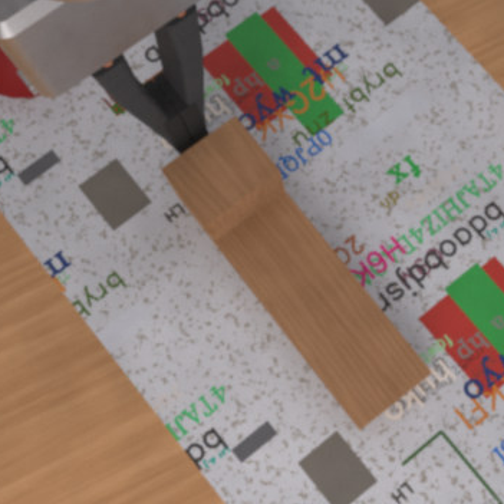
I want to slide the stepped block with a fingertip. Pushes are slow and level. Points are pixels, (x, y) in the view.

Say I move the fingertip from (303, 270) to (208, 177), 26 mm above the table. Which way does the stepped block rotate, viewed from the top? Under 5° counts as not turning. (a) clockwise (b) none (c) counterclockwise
b
